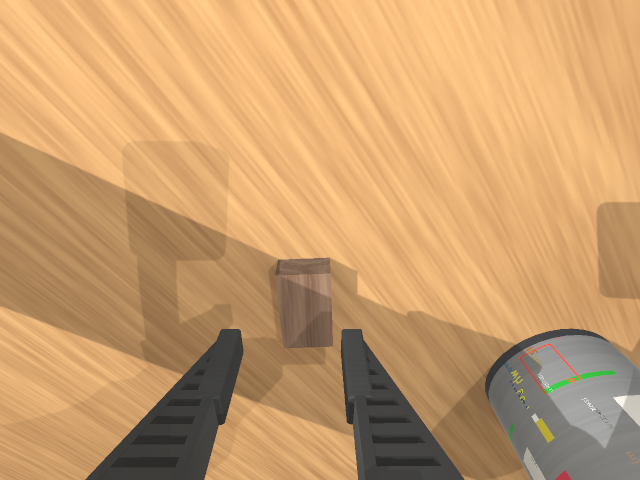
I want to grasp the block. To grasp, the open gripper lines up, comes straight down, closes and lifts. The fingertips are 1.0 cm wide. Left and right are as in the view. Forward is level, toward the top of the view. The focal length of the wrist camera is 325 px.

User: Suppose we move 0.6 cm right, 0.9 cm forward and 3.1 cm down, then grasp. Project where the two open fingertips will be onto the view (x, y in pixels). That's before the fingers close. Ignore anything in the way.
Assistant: (267, 278) and (350, 278)

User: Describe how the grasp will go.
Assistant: It's held firmly, and lifts cleanly.
